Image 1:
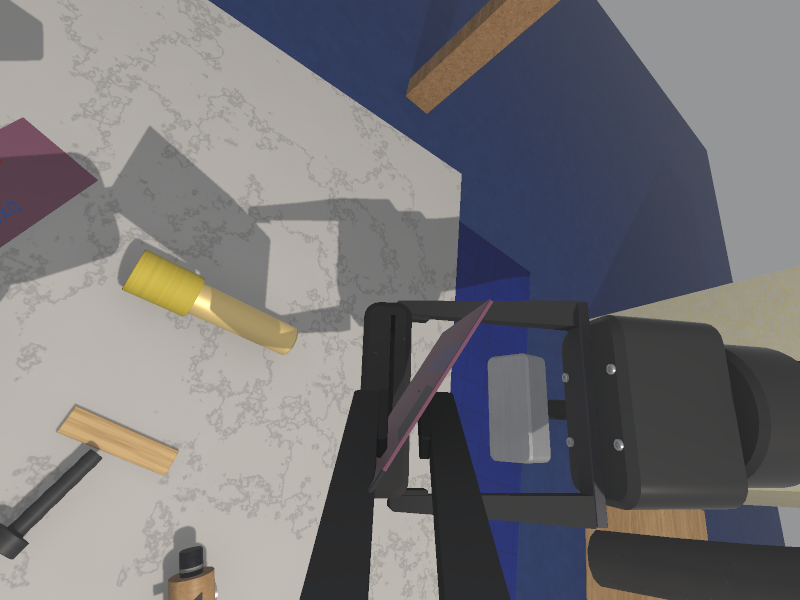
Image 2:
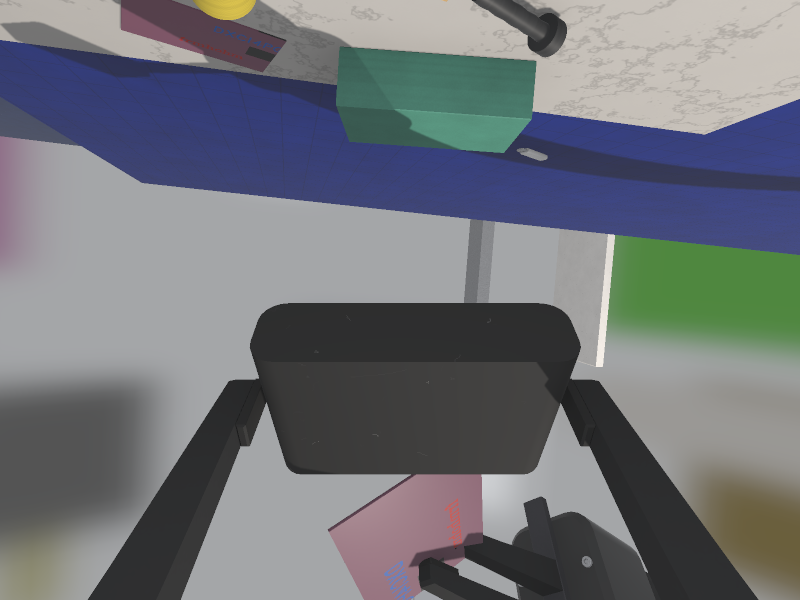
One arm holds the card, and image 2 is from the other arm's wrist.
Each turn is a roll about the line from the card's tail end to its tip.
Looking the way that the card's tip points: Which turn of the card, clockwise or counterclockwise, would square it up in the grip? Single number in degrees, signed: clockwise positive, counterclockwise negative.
-32
